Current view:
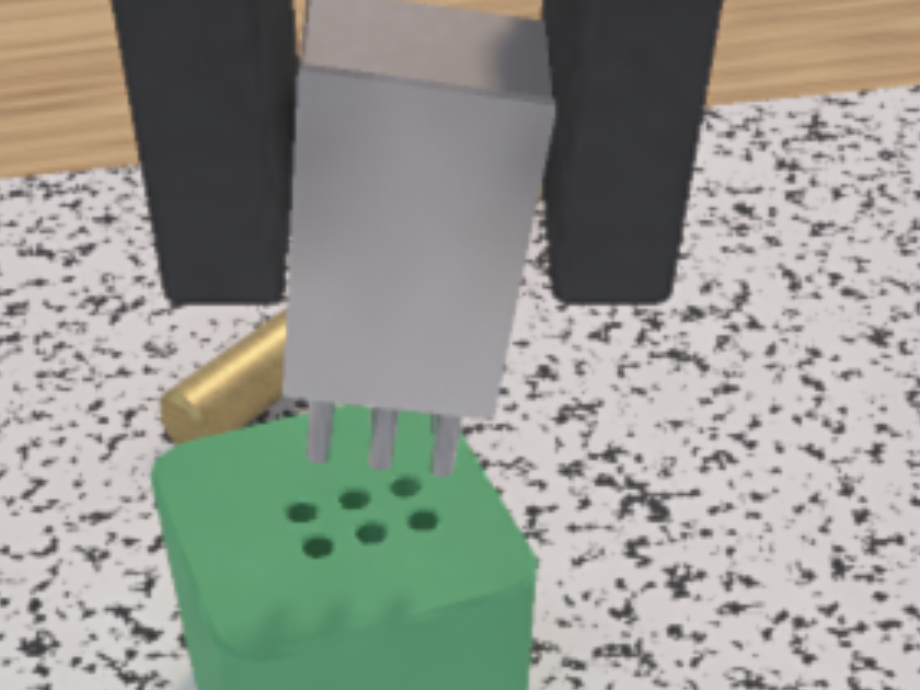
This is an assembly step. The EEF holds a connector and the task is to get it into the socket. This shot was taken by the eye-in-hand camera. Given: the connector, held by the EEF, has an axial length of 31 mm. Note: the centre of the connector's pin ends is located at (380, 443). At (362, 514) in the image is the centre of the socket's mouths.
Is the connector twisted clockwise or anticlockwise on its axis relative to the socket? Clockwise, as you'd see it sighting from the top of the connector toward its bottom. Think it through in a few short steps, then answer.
Across its bottom, its midline runs from (311, 435) to (449, 450)
Matched to the socket, that would run from (314, 451) to (444, 435)
So it's rolled about 20° clockwise
=> clockwise
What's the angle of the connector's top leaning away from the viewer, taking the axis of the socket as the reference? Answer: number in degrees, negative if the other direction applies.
-1
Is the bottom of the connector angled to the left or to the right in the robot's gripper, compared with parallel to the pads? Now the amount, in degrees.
7° left
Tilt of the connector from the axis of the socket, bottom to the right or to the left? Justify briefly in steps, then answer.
Bottom at (380, 443)
30 mm back along its center line: (427, 53)
If it were straight, that would be at (362, 48)
The difference has a component of 65.3 px to the right
At about 15.43 px/mm, that's 65.3 / 15.43 = 4.2 mm
Its top leans asin(4.2 / 30) = 8° that way, so its bottom points to the left
=> left
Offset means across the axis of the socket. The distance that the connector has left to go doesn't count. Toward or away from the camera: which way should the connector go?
Away from the camera
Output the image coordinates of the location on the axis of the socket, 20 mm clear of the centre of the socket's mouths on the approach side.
(349, 314)
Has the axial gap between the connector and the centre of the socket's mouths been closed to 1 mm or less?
no
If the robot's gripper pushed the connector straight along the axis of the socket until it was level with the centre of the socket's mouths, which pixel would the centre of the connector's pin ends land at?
(385, 554)
